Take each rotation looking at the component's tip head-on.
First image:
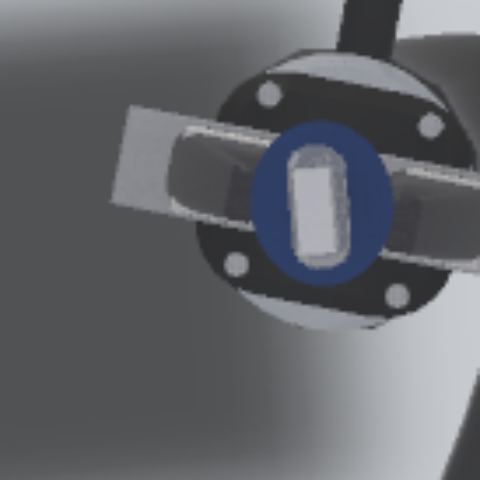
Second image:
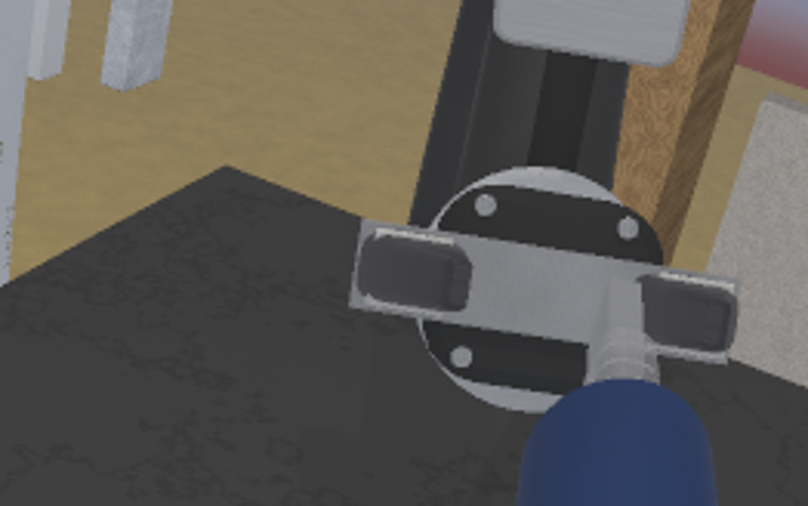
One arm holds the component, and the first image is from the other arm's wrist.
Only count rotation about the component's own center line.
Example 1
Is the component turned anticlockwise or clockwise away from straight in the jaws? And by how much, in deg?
16° anticlockwise
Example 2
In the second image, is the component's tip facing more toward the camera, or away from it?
Away
